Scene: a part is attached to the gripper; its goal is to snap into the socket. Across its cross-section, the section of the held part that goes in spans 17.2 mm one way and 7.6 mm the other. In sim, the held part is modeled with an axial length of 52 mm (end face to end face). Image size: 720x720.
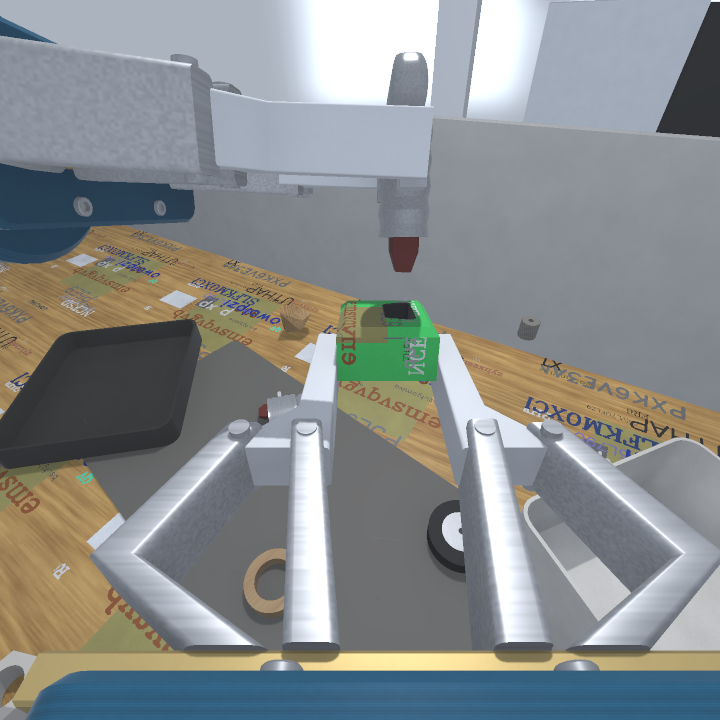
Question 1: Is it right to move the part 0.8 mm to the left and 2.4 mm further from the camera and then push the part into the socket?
Not yet. Swing the part's rear end 6.5° nearer to the camera, pivoting on its tip. Then make that move, and push it straight in.
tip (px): (402, 271)
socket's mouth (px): (397, 310)
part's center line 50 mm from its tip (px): (405, 78)
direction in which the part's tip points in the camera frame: [0.02, 0.95, 0.30]
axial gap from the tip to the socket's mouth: 13.1 mm
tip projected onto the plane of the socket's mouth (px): (400, 312)
